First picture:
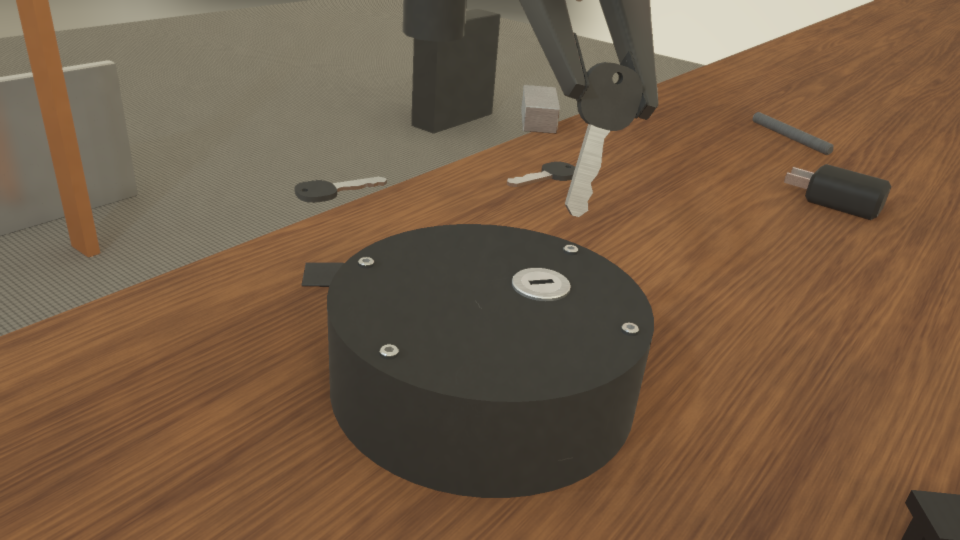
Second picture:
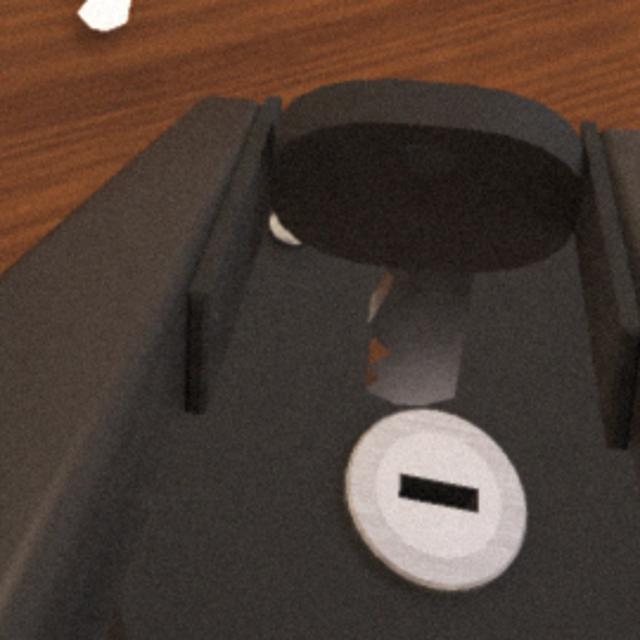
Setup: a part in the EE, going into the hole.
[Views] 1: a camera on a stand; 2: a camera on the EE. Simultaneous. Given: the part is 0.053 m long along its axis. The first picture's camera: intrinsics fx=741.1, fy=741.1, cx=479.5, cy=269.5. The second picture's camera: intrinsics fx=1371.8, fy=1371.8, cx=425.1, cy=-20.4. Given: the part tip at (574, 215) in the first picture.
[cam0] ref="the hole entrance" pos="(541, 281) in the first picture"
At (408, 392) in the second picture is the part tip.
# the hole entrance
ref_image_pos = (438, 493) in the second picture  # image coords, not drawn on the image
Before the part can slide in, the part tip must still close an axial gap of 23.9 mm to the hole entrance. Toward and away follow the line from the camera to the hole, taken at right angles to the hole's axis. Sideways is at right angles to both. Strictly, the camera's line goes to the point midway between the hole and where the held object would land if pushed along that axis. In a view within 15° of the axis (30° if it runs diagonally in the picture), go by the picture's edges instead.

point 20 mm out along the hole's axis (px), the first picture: (548, 232)
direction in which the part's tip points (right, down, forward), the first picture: [-0.26, 0.94, 0.21]
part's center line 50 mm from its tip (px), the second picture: (429, 127)
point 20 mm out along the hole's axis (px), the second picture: (501, 396)
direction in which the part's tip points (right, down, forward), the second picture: [-0.04, 0.60, 0.80]
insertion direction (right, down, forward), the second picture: [-0.31, 0.72, 0.62]
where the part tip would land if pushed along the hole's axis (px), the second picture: (340, 512)
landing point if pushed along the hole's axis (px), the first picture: (565, 273)
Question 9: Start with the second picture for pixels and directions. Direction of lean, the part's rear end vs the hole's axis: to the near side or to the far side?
near side
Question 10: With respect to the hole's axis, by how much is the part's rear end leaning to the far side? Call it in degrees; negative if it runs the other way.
-19
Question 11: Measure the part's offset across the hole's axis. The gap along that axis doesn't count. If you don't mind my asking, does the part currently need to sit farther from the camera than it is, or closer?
farther
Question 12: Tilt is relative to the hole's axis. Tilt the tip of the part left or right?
Left
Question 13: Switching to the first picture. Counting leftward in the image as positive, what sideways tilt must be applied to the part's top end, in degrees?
8°
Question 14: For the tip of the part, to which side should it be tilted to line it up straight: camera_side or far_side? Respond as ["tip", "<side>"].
["tip", "far_side"]
